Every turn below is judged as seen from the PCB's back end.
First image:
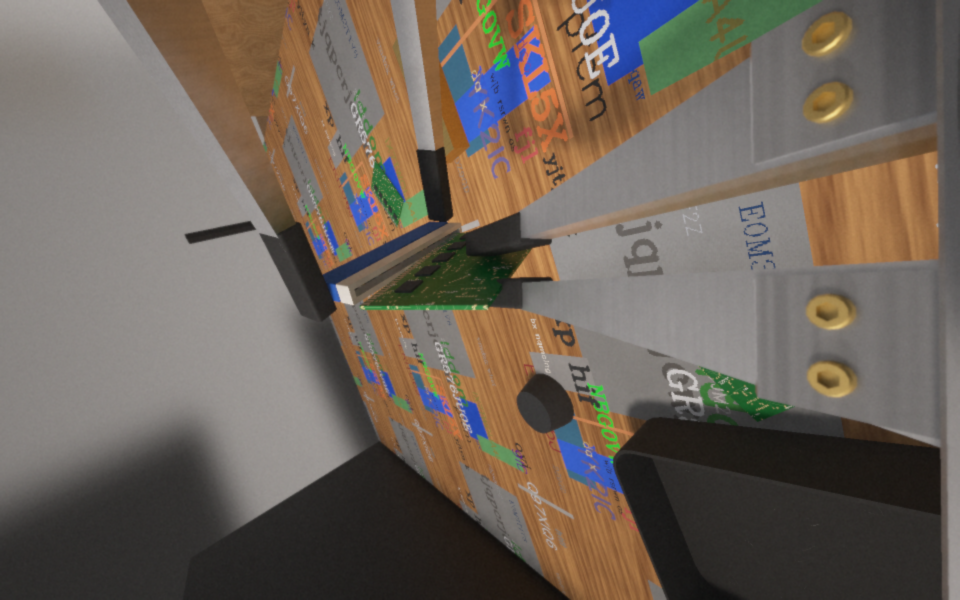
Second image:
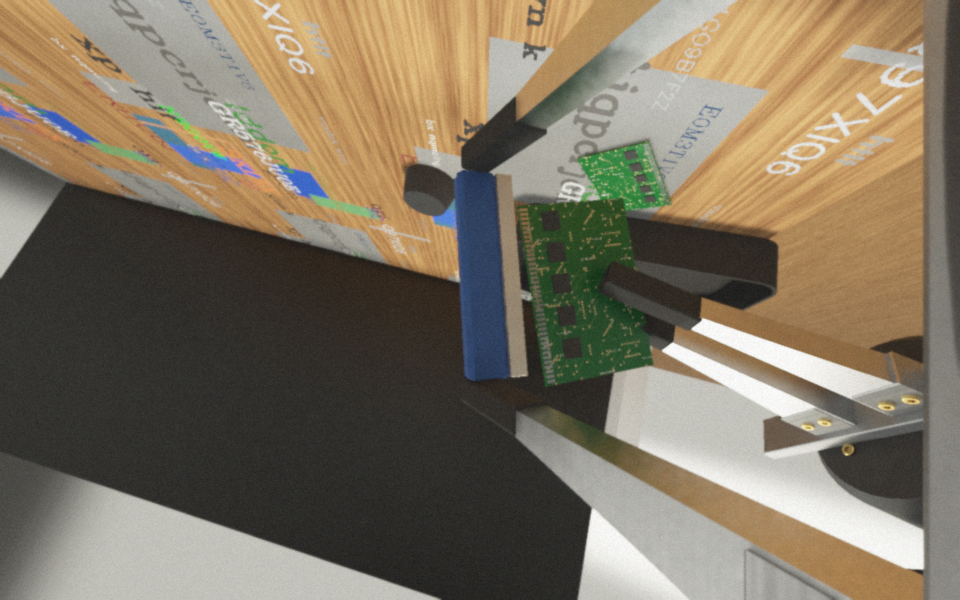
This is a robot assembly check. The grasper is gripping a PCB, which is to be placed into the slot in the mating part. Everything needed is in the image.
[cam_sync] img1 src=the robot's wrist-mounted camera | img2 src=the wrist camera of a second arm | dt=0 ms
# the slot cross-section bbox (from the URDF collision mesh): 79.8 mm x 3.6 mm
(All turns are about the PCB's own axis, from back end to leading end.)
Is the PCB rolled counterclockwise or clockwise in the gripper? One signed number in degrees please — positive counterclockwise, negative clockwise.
27
